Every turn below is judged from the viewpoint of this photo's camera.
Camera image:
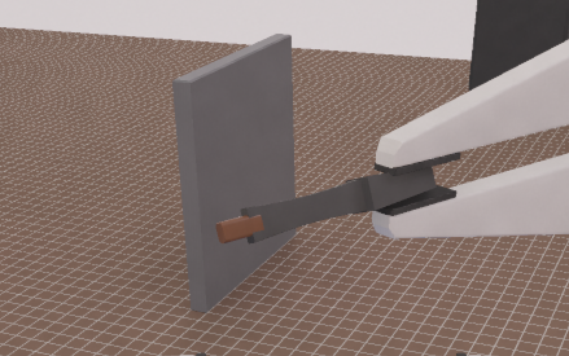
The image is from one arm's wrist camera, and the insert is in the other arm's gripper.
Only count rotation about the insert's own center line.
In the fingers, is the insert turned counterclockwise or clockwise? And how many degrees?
Counterclockwise, 21.8 degrees
